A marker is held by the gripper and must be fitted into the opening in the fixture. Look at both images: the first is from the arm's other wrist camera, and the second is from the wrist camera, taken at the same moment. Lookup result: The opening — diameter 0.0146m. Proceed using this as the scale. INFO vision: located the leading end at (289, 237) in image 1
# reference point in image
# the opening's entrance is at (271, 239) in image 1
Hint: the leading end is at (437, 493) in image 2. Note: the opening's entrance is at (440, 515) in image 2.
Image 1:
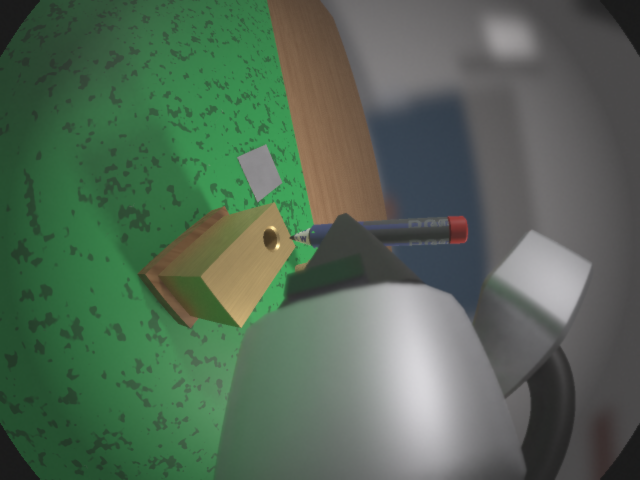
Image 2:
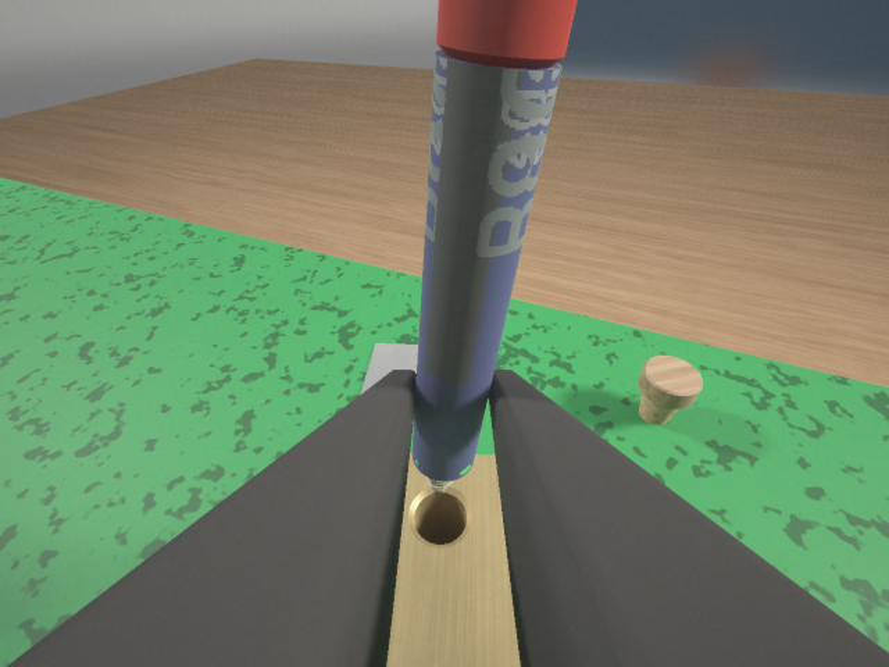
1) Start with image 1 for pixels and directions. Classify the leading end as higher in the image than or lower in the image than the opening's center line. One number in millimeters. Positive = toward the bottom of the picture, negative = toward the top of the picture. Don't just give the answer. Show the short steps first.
Leading end at (289, 237), opening at (271, 239)
Gap along the axis ≈ 15.5 mm
Pushed straight in, it lands at (270, 240)
Its miss has a component of 1.3 px toward the bottom of the picture
Scale that way ≈ 1.53 px/mm
Offset = 1.3 / 1.53 = 0.8 mm
Answer: 0.8
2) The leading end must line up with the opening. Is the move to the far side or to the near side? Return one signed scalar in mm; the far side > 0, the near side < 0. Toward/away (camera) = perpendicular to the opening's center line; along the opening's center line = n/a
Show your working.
Image 1: leading end at (289, 237), opening at (271, 239)
Image 2: leading end at (437, 493), opening at (440, 515)
Let g be the gap along the axis, d the offset away from image 1's camera, and s the offset downward in image 1
s ≈ 0.9 mm
In image 1 it looks 11.0 mm out along the axis: 0.78 g + 0.63 d = 11.0
In image 2 it looks -0.3 mm across the axis (right is positive): 0.6 d + 0.8 s = -0.3
Solving: g = 15.5 mm, d = -1.7 mm
Answer: 1.7
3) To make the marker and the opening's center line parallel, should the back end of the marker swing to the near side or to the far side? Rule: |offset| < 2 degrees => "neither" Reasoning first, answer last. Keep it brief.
If it were straight, the marker would be seen about 56° from end-on
It's seen about 60° from end-on
Its back end leans 60 - 56 = 4° to the far side, so its leading end points to the near side
Answer: Near side
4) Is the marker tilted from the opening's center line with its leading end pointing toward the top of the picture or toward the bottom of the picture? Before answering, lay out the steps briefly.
Leading end at (289, 237)
50 mm back along its center line: (372, 233)
If it were straight, that would be at (369, 227)
The difference has a component of 7.1 px toward the bottom of the picture
At about 1.9 px/mm, that's 7.1 / 1.9 = 3.7 mm
Its back end leans asin(3.7 / 50) = 4° that way, so its leading end points toward the top of the picture
Answer: Up
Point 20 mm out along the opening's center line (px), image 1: (297, 235)
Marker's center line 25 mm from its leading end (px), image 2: (446, 430)
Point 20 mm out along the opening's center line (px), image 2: (438, 476)
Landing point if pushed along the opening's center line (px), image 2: (439, 521)
